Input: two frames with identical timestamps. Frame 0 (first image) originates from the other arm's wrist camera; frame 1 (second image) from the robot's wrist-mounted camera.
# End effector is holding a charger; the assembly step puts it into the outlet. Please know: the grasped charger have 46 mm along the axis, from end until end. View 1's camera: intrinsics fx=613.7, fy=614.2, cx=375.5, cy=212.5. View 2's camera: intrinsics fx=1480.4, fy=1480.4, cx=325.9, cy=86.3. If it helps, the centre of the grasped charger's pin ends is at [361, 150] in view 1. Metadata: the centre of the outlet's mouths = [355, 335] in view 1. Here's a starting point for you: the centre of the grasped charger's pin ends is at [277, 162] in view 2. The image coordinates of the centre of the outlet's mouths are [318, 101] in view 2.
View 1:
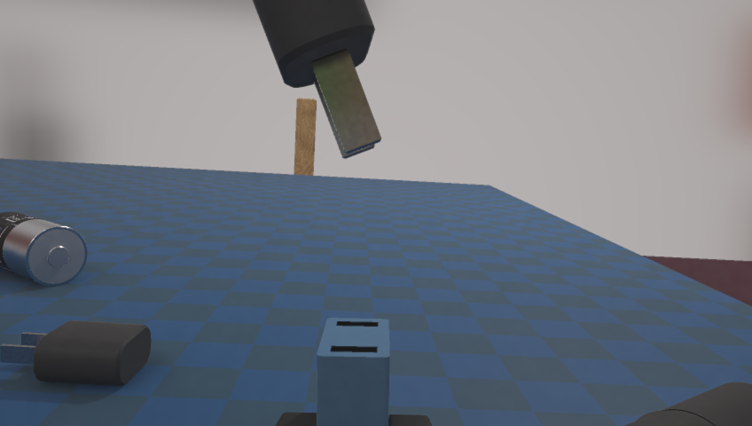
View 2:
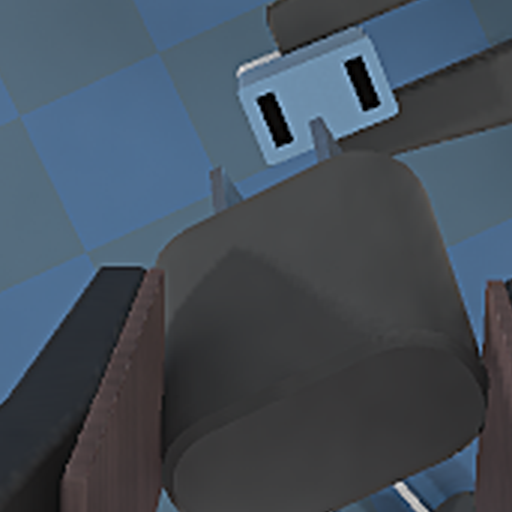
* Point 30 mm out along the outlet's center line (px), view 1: [358, 157]
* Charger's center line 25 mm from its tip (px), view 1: [309, 13]
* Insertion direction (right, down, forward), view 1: [-0.02, 0.99, 0.14]
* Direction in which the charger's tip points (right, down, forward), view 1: [0.35, 0.93, 0.05]
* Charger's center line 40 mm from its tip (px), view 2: [320, 400]
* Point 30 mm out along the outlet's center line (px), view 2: [332, 141]
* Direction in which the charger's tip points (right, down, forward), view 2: [-0.13, -0.50, 0.86]
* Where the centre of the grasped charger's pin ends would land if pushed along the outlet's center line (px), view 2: [271, 118]
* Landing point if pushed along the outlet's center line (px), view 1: [359, 323]

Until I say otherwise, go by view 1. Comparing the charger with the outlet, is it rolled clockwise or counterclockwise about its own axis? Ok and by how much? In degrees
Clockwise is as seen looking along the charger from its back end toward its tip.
Counterclockwise, 6.7°

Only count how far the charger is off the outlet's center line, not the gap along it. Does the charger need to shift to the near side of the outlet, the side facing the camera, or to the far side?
near

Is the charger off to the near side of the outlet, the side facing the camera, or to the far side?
far

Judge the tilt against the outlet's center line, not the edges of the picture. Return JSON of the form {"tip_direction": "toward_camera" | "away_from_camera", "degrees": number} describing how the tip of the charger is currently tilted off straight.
{"tip_direction": "toward_camera", "degrees": 5.2}

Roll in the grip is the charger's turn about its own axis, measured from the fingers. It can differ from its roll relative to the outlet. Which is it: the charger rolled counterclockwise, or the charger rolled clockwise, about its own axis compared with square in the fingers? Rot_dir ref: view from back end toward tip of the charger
Counterclockwise

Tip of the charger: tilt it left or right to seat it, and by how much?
Left by 21.6°

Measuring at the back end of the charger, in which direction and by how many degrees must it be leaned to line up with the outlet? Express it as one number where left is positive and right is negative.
-21.6°

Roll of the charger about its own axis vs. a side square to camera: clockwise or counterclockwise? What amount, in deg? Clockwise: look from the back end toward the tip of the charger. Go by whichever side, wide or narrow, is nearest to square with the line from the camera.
Counterclockwise, 4.9°
